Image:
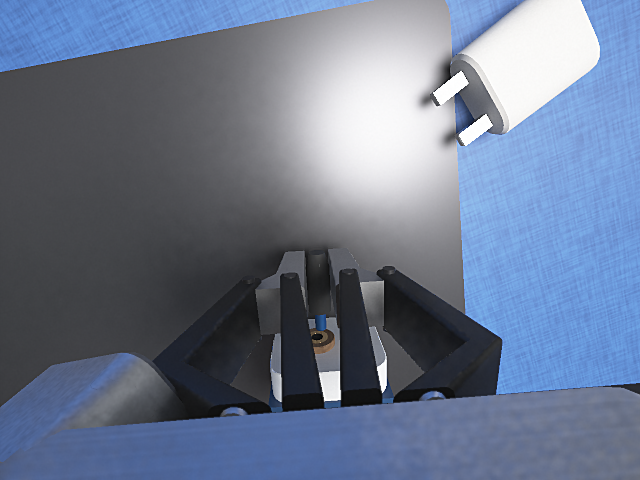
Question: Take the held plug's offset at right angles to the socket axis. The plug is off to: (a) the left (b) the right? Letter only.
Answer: b
